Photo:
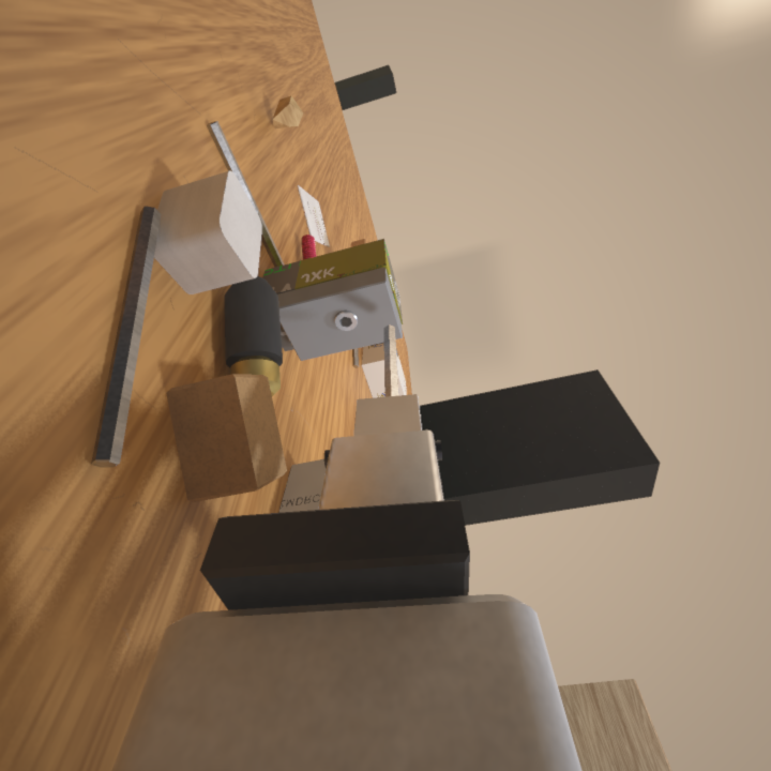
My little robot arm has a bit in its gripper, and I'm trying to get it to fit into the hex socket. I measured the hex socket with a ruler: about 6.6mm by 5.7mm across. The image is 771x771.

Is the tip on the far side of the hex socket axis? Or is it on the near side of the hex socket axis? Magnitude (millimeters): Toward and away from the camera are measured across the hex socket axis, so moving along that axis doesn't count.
near side, 3 mm
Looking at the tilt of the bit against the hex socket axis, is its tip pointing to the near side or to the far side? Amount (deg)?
far side, 7°
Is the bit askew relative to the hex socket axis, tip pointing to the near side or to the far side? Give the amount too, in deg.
far side, 7°
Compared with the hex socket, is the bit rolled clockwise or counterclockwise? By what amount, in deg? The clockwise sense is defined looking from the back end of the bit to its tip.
clockwise, 9°
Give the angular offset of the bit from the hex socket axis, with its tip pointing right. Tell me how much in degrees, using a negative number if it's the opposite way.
2
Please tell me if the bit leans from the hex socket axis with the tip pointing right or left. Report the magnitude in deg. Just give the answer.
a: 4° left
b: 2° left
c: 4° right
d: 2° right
d
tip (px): [389, 329]
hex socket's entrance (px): [346, 322]
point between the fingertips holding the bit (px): [389, 419]
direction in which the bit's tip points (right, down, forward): [-0.01, -0.61, 0.80]
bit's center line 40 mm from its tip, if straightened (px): [394, 390]
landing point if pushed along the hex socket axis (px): [388, 316]
